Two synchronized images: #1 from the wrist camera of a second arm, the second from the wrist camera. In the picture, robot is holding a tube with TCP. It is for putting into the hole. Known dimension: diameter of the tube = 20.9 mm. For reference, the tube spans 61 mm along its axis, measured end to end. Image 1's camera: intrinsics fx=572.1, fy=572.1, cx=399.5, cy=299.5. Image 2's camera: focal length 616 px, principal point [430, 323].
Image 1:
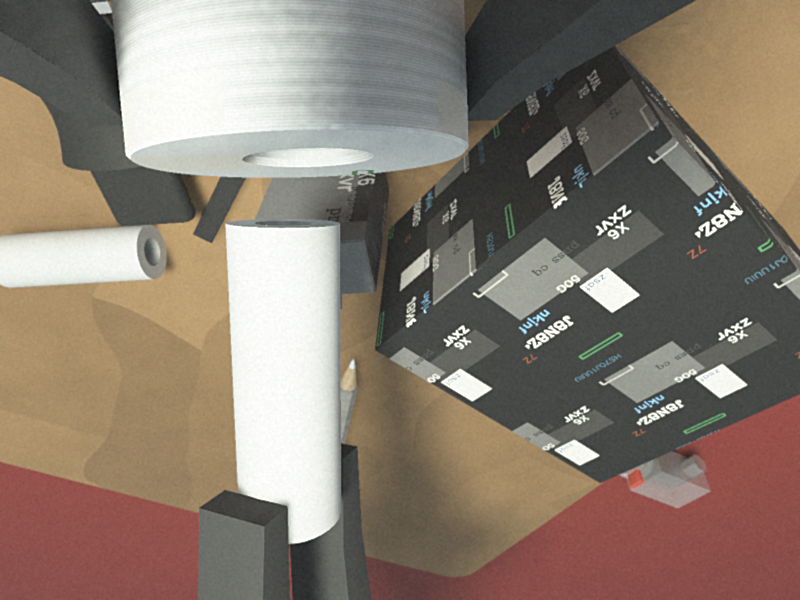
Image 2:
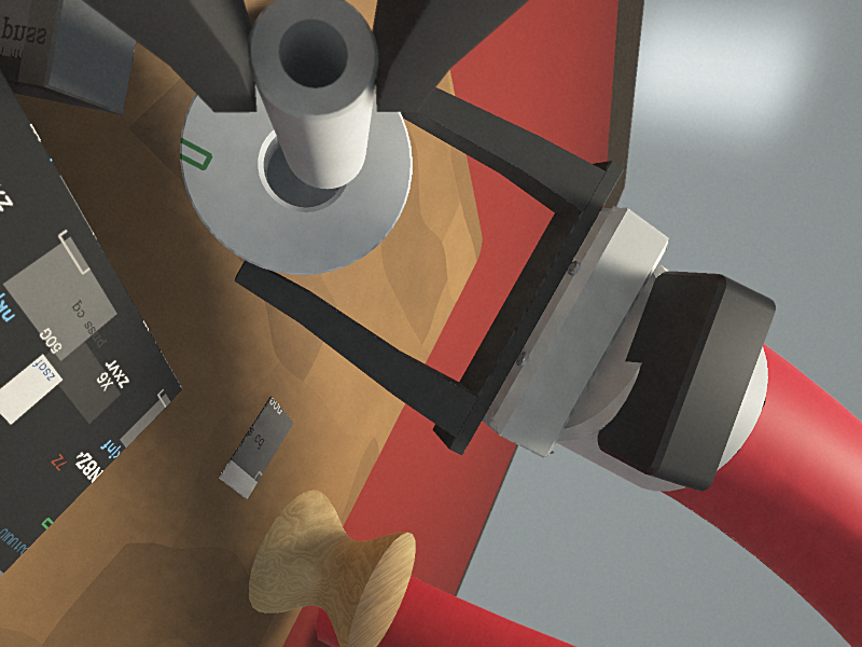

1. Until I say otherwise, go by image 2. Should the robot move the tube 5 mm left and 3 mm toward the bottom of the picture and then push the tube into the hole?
Not yet. Tilt the tube's tail end 4° right and 6° toward the bottom of the picture, pivoting on its tip. Then make that move, and push it straight in.
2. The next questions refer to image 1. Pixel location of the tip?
[283, 223]
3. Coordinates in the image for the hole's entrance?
[309, 158]
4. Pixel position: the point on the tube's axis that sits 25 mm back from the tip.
[287, 351]
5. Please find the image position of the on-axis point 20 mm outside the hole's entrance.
[315, 263]
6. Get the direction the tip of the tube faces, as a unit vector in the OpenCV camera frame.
[0.02, -0.98, -0.21]
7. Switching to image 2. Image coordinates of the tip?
[325, 148]
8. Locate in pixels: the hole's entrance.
[304, 166]
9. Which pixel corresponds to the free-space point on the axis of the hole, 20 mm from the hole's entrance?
[305, 156]
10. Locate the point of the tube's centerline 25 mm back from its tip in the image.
[321, 119]
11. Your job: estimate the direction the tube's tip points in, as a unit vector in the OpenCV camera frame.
[-0.14, -0.03, 0.99]
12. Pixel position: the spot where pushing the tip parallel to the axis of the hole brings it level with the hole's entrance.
[323, 154]
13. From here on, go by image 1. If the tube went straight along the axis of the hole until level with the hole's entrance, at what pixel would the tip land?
[279, 157]
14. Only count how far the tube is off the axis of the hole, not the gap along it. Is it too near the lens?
Yes
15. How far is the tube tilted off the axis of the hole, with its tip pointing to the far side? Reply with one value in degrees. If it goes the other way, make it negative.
-6
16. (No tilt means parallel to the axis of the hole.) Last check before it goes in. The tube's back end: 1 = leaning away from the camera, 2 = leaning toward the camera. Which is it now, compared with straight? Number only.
1
